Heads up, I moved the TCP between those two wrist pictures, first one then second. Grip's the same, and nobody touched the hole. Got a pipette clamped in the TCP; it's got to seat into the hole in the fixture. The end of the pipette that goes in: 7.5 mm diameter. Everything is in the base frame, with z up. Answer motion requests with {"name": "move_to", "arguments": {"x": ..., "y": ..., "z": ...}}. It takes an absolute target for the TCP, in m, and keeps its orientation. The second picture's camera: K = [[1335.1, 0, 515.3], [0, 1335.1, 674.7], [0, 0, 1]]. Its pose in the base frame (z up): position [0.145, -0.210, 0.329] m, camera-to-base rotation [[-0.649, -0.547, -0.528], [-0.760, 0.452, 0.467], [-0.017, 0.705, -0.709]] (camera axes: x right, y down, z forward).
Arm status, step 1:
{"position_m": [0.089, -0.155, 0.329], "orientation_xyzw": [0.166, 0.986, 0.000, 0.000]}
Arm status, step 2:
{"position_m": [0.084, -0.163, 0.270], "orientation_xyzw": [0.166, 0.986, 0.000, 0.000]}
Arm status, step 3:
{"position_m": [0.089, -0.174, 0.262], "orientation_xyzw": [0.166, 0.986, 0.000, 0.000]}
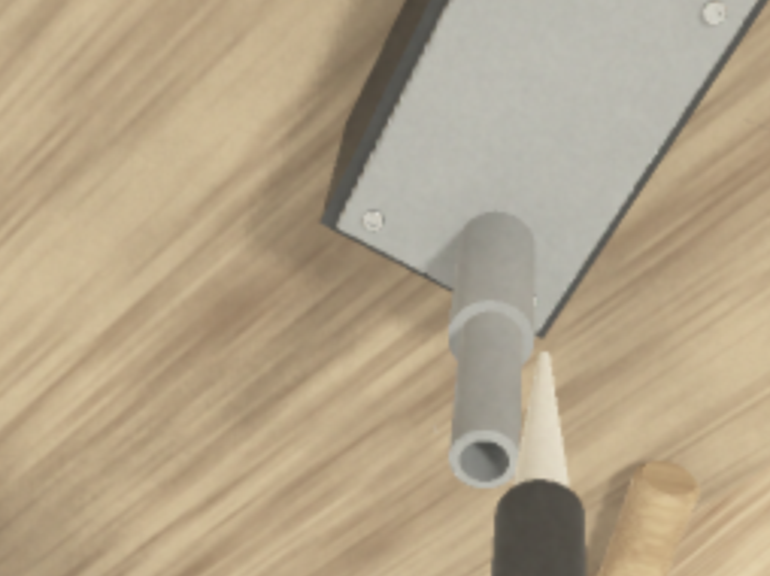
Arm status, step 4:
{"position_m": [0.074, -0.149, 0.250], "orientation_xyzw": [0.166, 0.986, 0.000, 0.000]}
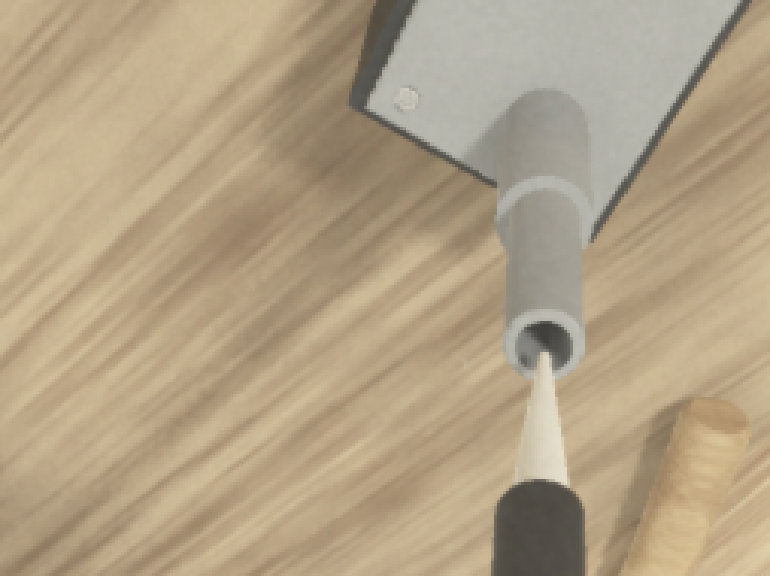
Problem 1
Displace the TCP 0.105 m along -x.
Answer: {"name": "move_to", "arguments": {"x": -0.031, "y": -0.149, "z": 0.250}}

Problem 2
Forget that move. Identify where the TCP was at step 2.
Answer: [0.084, -0.163, 0.270]

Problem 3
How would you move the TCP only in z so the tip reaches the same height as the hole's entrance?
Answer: {"name": "move_to", "arguments": {"x": 0.074, "y": -0.149, "z": 0.248}}
